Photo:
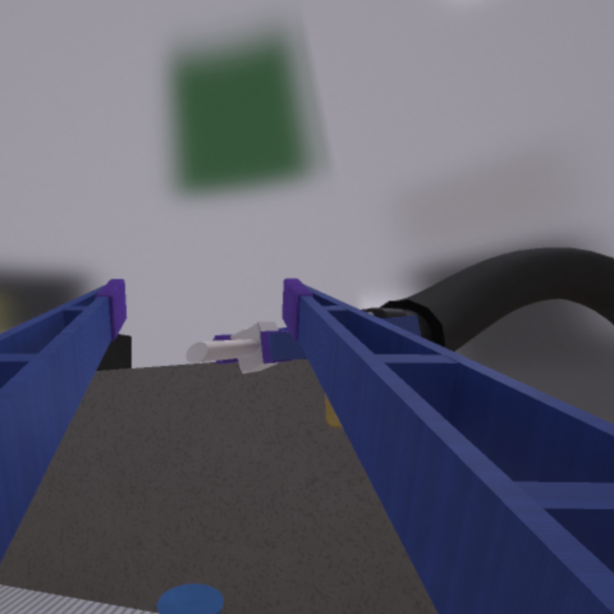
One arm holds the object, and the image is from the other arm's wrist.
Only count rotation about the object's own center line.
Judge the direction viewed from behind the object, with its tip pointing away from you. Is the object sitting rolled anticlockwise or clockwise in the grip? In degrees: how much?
Clockwise, 18°

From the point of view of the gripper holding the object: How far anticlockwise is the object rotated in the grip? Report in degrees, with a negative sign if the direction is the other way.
-18
